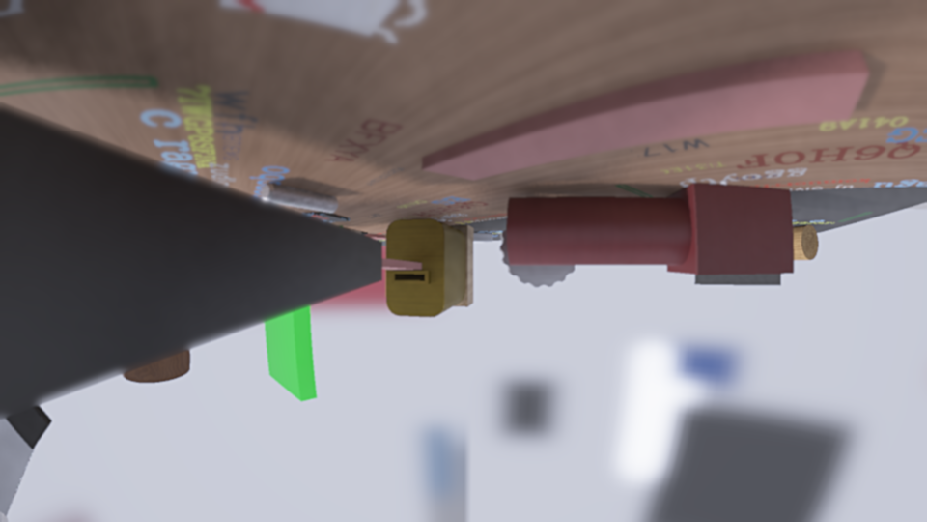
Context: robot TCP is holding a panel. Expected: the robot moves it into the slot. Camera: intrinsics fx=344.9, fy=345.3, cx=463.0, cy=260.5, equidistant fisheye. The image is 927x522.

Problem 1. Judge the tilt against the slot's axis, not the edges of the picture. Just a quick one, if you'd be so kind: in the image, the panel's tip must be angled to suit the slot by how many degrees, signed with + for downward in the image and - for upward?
-2.2°

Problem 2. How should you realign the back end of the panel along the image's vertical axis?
Tilt it down

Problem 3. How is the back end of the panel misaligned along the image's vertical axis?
Tilted up

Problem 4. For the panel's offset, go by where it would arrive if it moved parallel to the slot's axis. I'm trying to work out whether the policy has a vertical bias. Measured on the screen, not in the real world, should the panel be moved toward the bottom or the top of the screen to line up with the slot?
Bottom

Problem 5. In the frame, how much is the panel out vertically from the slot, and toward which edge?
6 mm, toward the top edge

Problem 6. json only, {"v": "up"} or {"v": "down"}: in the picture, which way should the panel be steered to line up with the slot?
{"v": "down"}
